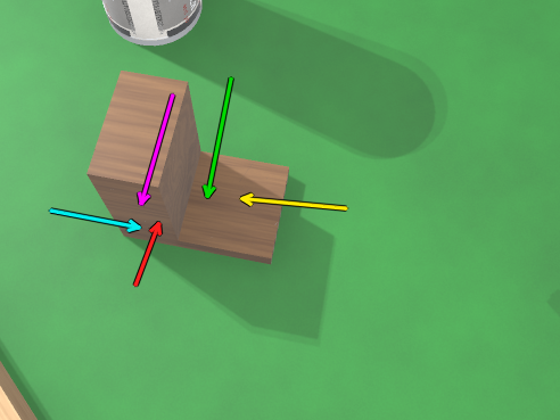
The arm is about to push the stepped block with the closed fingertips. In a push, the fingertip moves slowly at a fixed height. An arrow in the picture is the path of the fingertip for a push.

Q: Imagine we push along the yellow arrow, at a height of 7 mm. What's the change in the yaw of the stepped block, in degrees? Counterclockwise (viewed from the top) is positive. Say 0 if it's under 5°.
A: 0

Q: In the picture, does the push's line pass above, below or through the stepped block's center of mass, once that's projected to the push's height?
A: Through it
